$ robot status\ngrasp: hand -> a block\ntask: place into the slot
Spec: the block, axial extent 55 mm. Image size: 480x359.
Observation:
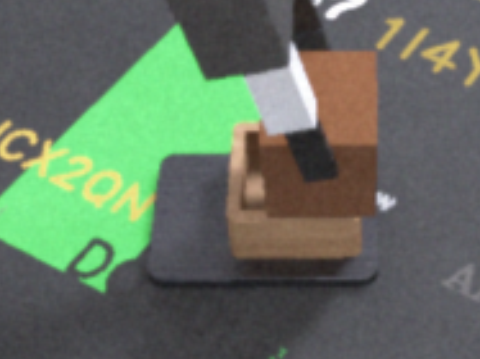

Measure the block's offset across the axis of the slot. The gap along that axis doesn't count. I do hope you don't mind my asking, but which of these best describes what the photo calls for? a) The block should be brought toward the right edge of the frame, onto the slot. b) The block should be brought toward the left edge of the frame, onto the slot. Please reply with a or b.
b
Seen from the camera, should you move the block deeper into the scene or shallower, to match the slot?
Deeper
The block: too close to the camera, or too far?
Too close
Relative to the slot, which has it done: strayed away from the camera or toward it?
toward
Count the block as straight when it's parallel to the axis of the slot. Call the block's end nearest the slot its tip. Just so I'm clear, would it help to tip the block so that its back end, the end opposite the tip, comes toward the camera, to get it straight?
No
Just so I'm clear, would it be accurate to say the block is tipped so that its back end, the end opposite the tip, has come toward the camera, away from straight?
Yes
